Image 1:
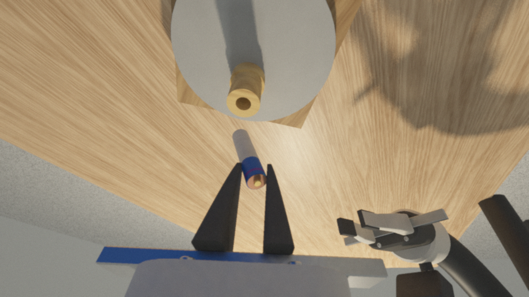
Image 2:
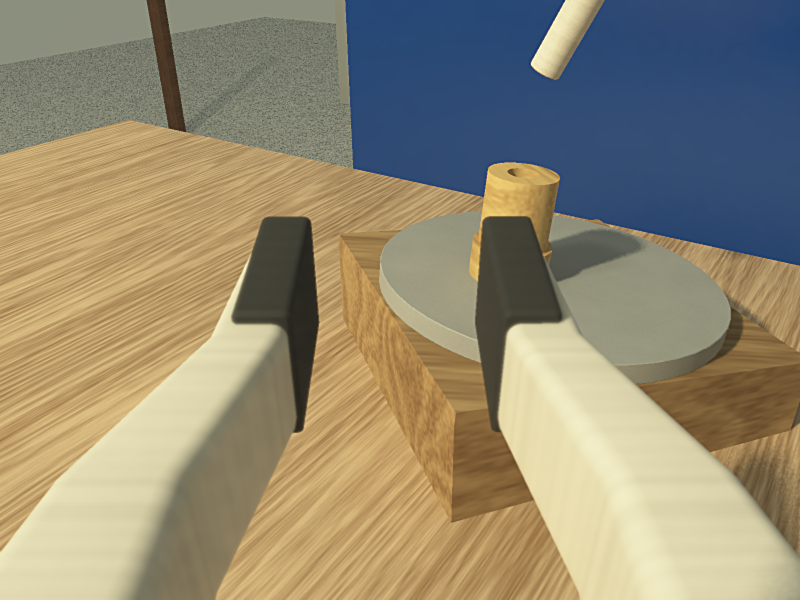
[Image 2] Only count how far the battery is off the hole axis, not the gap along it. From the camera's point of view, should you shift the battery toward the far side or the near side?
The far side
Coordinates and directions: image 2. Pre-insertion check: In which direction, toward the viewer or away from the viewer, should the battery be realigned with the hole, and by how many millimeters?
Away from the viewer, 1.8 mm
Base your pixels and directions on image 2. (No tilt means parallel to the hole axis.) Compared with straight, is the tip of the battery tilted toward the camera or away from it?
The tip is tilted 6° away from the camera.
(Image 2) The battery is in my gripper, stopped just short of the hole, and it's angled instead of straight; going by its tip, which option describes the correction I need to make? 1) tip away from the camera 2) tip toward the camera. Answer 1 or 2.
2
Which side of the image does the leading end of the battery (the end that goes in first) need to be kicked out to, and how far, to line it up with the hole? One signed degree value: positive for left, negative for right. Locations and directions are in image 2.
-21°
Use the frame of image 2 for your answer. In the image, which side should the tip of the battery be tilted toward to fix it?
Right
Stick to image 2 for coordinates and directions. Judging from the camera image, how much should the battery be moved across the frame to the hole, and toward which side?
1.2 mm toward the left
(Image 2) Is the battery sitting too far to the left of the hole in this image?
No
